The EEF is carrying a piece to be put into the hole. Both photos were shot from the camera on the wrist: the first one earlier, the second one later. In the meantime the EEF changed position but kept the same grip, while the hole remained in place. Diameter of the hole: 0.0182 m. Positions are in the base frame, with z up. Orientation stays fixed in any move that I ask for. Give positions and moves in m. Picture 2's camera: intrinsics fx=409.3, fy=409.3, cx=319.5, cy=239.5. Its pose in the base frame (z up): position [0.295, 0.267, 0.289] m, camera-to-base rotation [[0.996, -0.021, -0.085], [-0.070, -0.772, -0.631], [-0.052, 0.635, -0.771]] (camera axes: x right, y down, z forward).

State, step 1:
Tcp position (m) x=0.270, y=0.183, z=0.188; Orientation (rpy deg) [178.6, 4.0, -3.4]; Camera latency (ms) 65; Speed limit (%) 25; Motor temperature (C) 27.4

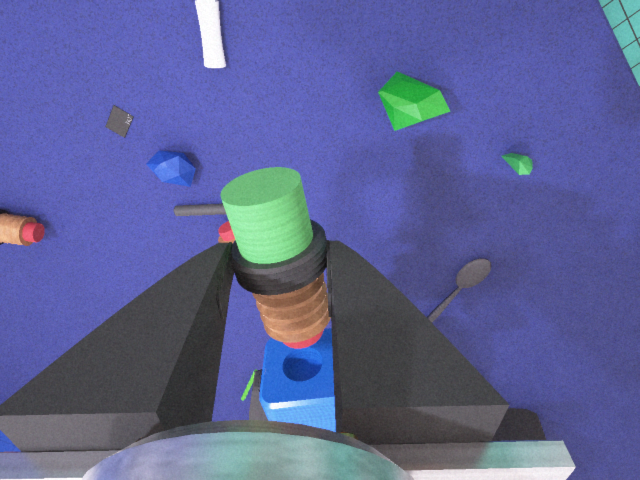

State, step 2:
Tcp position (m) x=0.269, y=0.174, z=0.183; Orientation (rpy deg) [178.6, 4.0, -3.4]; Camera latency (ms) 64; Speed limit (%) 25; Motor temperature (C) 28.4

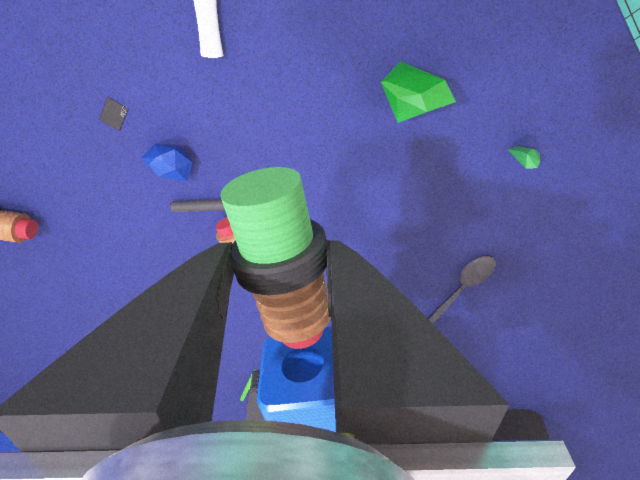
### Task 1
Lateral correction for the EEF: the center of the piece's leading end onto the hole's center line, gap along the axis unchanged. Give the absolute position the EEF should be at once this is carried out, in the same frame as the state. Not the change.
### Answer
x=0.265, y=0.174, z=0.183

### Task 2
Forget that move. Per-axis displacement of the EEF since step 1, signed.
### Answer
x=-0.001, y=-0.009, z=-0.005

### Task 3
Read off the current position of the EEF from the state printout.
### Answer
x=0.269, y=0.174, z=0.183
